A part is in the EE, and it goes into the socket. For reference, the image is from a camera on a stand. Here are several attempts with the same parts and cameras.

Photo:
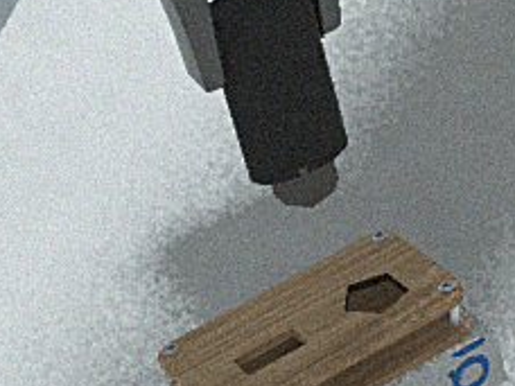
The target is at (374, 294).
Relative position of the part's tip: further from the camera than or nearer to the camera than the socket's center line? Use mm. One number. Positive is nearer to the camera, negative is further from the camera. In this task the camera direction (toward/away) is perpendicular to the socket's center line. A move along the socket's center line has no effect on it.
-24.5
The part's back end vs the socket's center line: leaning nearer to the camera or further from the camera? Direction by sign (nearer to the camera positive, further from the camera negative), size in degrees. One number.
0.1
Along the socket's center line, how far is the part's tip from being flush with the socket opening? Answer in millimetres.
26.6 mm

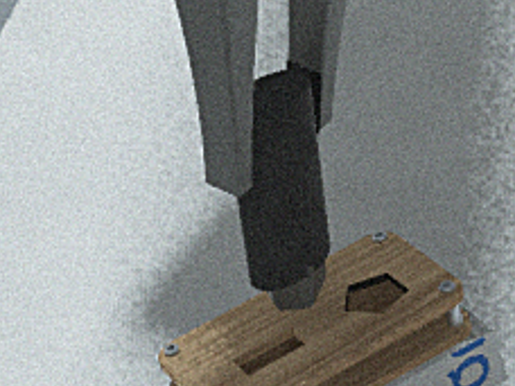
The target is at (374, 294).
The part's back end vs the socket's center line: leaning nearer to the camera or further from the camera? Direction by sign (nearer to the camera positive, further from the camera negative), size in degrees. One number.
-0.6
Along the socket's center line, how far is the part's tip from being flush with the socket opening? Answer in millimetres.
6.4 mm

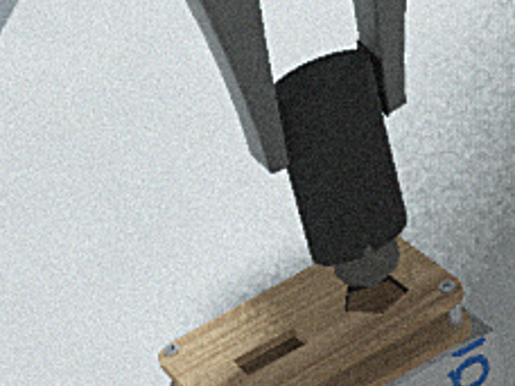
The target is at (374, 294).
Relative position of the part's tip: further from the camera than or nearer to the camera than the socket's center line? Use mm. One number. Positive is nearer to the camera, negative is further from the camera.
0.0
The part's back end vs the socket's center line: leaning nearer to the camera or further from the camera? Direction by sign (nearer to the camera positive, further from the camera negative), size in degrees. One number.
0.0
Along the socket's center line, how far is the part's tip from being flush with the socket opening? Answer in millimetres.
8.7 mm
